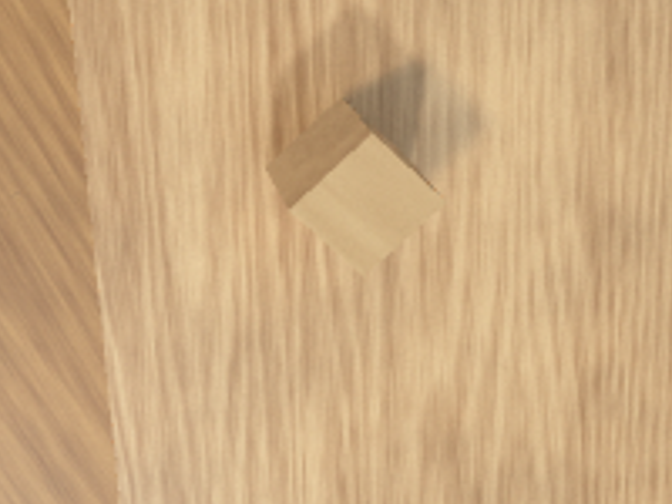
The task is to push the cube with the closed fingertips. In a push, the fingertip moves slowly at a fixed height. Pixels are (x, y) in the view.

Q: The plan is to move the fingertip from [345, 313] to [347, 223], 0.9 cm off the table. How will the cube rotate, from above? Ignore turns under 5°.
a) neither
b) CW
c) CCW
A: a
